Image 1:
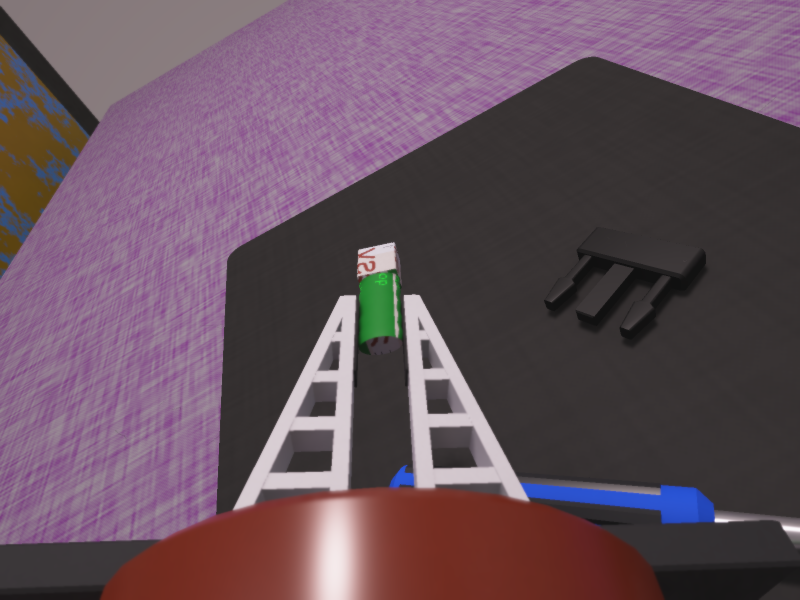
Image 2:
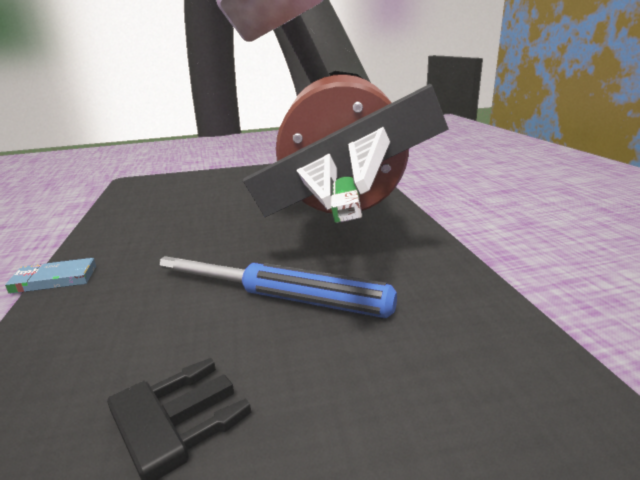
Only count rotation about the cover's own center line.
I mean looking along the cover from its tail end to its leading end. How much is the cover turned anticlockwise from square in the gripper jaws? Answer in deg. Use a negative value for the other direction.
14
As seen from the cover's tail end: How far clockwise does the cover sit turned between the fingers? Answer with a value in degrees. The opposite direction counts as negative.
-14
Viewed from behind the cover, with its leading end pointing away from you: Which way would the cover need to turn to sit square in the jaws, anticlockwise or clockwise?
clockwise
